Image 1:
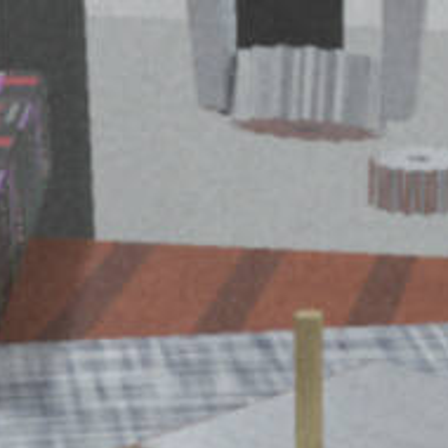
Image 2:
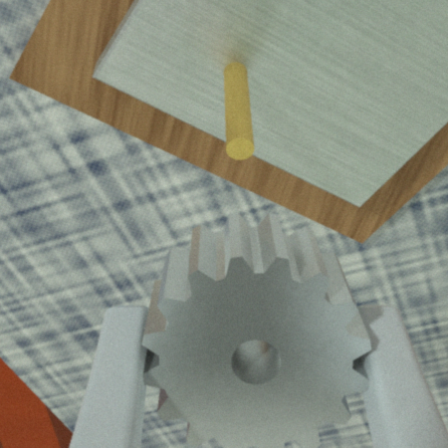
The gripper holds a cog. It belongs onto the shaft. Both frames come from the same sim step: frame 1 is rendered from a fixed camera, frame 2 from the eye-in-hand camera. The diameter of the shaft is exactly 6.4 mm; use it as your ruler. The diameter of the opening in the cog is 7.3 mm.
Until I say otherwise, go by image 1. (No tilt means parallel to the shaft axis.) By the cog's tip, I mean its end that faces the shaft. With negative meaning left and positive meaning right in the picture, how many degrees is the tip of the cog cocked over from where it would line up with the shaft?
-4°
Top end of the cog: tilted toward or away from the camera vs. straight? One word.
away
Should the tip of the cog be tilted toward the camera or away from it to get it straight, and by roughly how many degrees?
Away from the camera, 21°
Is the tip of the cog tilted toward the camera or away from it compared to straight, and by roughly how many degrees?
Toward the camera, 21°
